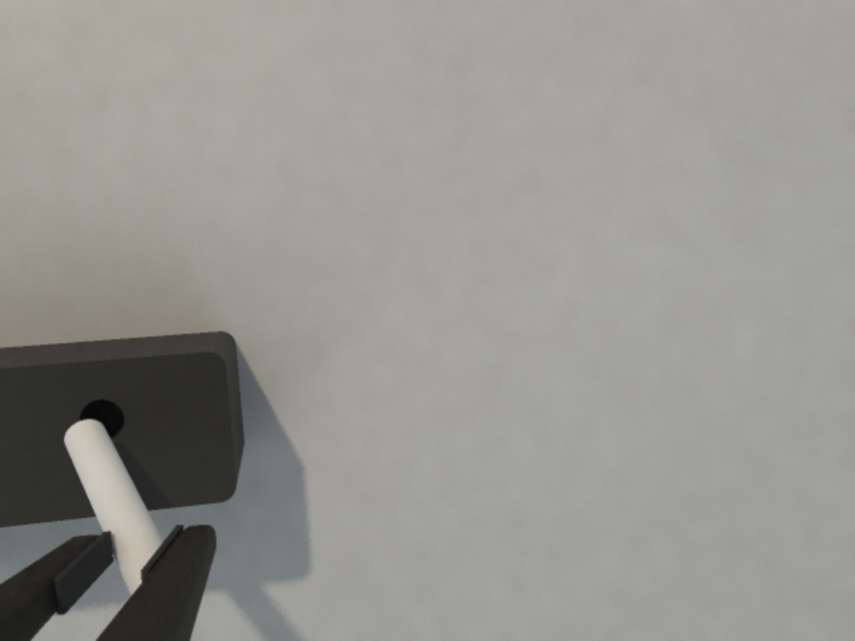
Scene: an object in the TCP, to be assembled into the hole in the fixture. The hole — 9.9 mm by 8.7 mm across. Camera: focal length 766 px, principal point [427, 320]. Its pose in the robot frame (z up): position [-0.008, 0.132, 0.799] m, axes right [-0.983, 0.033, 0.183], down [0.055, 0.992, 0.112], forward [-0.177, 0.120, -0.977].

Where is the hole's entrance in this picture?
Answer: [101, 420]
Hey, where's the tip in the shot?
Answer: [84, 434]
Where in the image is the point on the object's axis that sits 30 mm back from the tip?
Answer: [130, 530]
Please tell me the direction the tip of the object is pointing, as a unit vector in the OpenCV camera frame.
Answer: [-0.57, -0.44, 0.70]
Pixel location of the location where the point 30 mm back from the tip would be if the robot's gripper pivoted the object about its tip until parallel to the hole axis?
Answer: [36, 483]
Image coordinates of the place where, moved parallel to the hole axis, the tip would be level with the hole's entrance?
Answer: [92, 427]
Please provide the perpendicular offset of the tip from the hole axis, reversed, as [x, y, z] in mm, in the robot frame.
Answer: [-2.0, -1.3, 0.0]
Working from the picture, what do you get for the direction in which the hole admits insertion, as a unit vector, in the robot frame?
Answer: [0.00, 0.00, -1.00]
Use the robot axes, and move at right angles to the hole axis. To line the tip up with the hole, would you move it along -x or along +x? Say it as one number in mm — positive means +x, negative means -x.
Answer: -2.0
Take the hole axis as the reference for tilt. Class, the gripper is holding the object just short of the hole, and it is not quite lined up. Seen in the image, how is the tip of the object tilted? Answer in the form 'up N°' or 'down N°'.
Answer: up 21°
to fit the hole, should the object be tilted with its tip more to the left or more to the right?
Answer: right
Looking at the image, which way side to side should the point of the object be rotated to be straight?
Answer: Right
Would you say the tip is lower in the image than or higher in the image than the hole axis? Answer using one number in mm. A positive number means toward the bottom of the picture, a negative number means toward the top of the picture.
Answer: 1.3
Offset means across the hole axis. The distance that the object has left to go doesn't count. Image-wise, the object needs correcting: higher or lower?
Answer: Higher
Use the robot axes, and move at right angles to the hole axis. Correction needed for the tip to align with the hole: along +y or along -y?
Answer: -y
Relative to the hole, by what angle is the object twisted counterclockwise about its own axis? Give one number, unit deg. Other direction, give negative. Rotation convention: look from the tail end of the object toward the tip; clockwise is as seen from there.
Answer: -9
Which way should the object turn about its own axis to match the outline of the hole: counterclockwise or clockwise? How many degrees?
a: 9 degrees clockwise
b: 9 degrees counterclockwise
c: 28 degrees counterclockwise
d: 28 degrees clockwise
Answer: b
